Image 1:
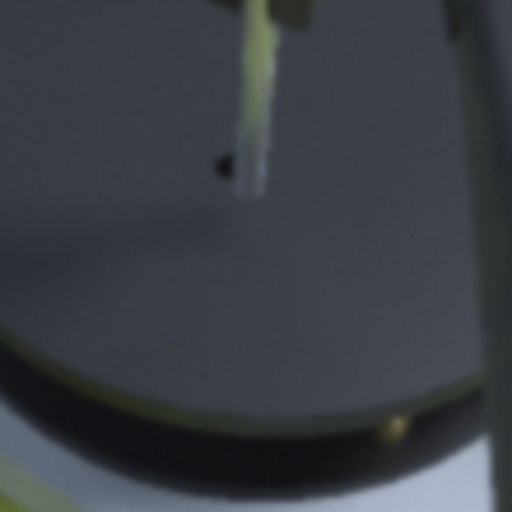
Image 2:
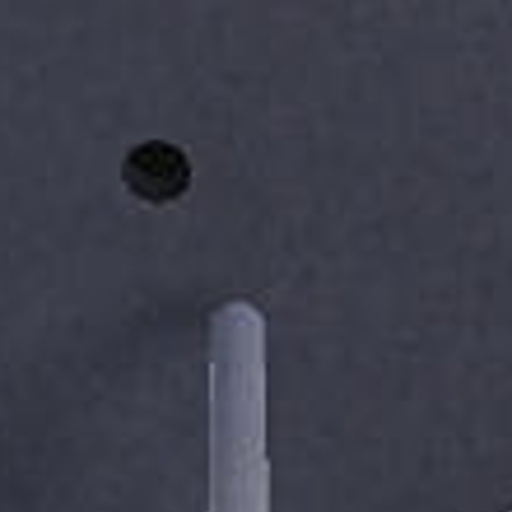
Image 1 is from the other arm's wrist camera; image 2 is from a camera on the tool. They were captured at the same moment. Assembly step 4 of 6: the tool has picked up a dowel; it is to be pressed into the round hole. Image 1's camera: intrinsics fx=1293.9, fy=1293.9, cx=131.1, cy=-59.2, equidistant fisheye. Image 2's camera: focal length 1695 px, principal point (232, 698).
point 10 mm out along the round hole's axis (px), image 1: (233, 129)

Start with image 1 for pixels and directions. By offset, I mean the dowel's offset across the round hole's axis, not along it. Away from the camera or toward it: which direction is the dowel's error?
Toward the camera.
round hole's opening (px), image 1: (231, 166)
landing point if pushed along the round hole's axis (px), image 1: (245, 221)
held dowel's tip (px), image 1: (248, 188)
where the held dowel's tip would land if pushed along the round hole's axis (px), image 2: (236, 278)
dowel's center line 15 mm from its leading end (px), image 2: (237, 413)
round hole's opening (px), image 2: (156, 174)
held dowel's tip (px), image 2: (237, 325)
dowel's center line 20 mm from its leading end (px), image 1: (254, 109)

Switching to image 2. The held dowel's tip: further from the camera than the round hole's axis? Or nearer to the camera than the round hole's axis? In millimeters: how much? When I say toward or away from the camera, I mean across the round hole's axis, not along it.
further, 11.0 mm

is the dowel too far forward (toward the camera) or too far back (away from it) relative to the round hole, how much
too far back, 11.0 mm
